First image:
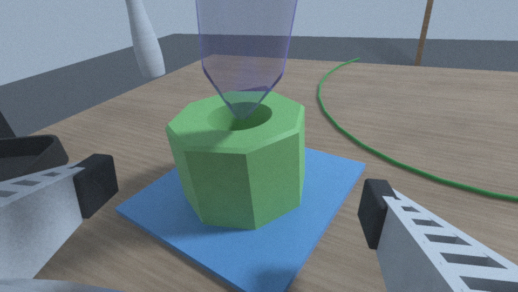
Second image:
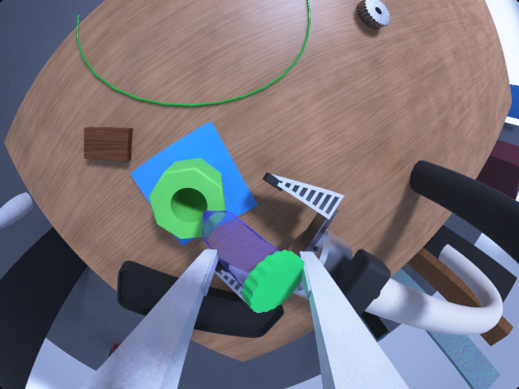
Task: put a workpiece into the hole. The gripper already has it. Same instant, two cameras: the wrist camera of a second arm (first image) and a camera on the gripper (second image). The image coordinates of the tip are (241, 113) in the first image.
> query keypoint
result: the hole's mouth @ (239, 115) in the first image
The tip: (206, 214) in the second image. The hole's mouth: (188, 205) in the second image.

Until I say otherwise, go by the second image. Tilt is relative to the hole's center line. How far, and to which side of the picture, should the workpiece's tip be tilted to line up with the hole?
25.0° to the right

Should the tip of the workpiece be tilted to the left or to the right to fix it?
The tip should be tilted to the right.

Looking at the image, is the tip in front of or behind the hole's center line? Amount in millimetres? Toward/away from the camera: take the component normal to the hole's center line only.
Behind, 0.1 mm
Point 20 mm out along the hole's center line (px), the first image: (233, 71)
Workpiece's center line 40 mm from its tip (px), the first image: (245, 19)
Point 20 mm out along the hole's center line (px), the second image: (185, 217)
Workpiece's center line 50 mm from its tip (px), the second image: (240, 249)
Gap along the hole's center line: 7.5 mm
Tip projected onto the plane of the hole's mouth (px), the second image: (207, 210)
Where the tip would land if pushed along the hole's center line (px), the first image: (243, 130)

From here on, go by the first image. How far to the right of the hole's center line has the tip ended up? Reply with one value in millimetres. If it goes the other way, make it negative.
0.9
